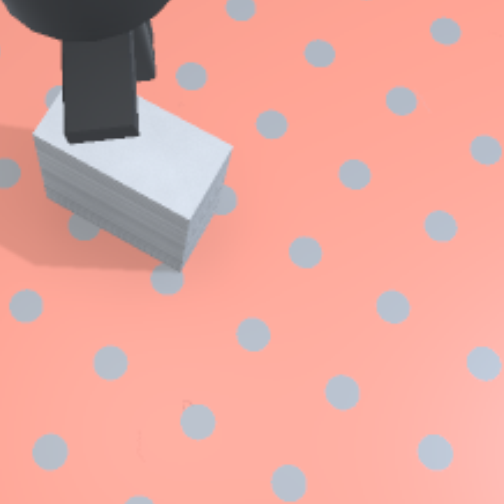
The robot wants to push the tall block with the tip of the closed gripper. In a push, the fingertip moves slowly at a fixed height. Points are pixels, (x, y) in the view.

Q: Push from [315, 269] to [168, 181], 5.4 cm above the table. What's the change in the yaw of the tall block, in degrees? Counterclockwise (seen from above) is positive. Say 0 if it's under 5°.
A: 0
